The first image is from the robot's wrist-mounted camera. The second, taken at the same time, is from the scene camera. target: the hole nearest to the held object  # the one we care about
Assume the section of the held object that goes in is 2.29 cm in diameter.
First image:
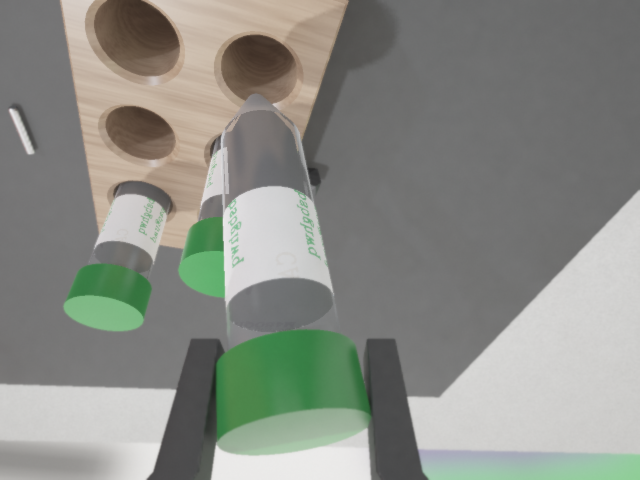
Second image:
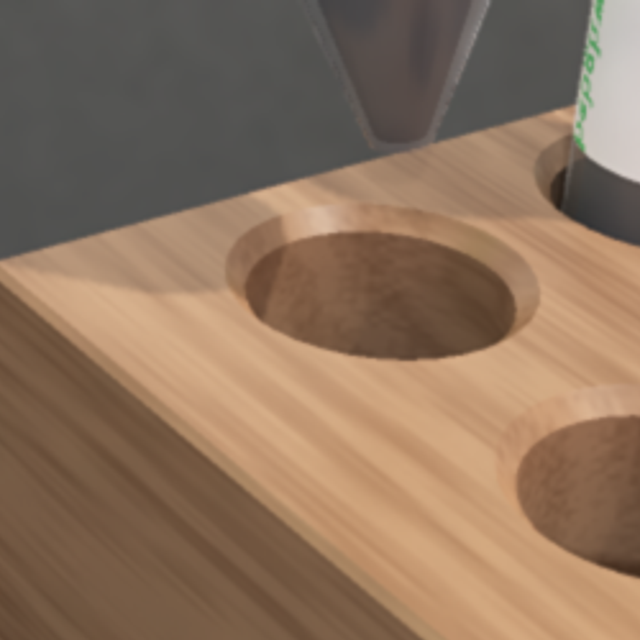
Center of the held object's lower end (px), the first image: (256, 101)
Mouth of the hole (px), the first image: (259, 75)
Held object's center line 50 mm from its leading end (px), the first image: (270, 221)
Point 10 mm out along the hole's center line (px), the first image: (256, 92)
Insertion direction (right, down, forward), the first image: [0.00, -0.79, 0.61]
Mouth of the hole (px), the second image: (383, 277)
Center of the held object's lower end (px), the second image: (401, 142)
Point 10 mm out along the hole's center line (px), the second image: (393, 180)
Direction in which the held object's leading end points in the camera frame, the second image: [0.04, 0.85, 0.53]
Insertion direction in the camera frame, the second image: [-0.08, 0.79, 0.61]
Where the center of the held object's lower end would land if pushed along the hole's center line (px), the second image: (387, 273)
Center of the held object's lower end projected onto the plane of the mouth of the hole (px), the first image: (259, 78)
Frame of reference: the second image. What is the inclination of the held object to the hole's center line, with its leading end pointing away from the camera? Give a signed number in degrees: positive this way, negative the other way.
-5.2
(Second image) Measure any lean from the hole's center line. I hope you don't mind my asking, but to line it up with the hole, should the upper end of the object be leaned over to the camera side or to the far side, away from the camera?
Camera side
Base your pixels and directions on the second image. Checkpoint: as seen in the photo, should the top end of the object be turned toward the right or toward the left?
right
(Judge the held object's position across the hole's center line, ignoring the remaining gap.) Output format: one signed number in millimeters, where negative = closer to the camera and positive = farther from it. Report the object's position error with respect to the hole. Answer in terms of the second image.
0.9
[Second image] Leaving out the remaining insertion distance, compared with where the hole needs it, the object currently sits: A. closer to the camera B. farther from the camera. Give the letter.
B
